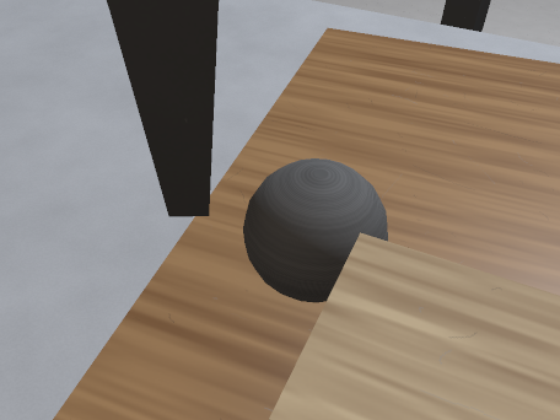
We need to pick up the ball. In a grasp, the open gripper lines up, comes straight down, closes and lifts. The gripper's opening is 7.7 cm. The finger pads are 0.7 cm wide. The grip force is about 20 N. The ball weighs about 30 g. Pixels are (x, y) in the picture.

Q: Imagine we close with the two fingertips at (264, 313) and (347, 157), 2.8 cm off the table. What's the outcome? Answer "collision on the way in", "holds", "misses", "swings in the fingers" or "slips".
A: holds
